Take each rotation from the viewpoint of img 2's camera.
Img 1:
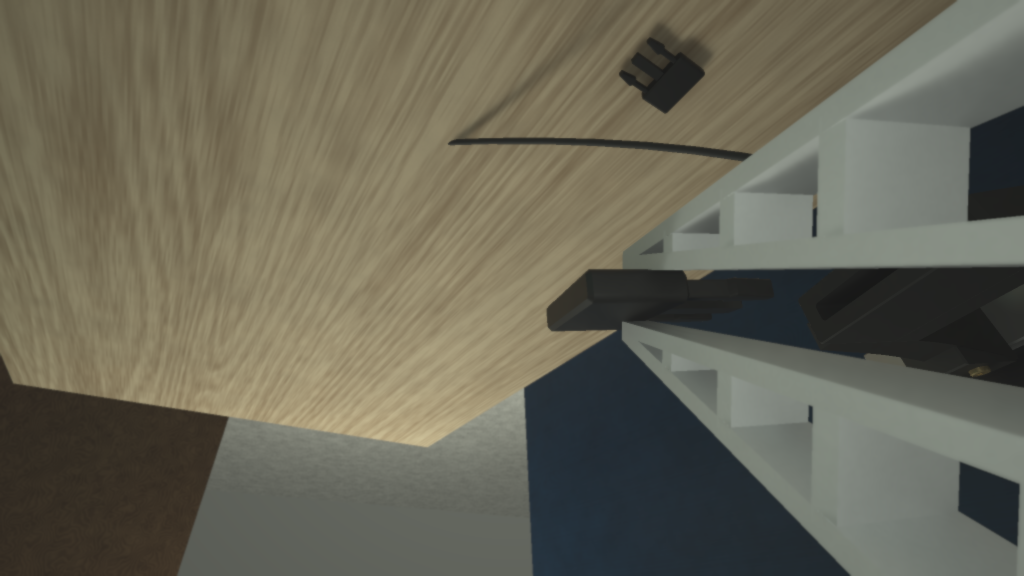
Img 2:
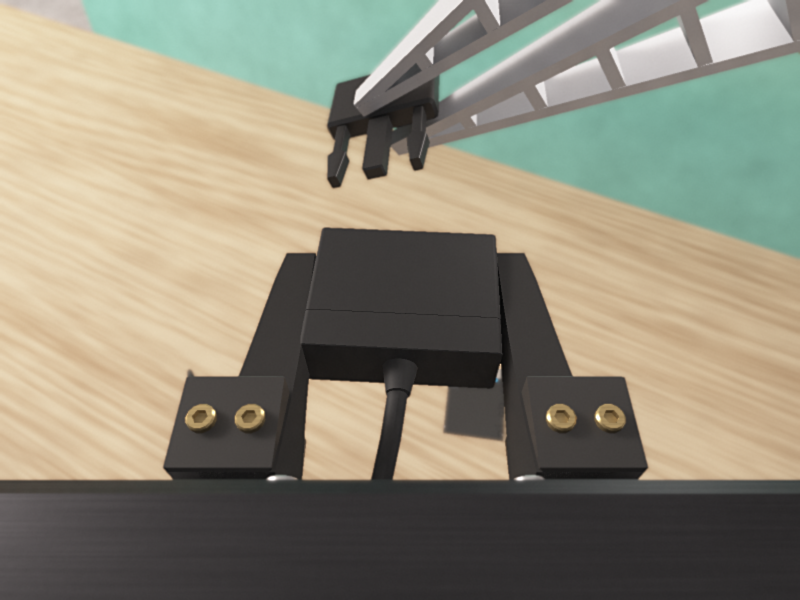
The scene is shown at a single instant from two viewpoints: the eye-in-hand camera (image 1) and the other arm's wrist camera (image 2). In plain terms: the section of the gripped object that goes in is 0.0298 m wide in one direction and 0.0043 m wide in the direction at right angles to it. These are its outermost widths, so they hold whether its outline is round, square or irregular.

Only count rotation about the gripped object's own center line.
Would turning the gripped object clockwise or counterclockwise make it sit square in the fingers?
Counterclockwise

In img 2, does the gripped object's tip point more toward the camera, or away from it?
Toward

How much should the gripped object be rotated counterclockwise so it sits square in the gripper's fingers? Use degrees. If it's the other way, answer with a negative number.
18
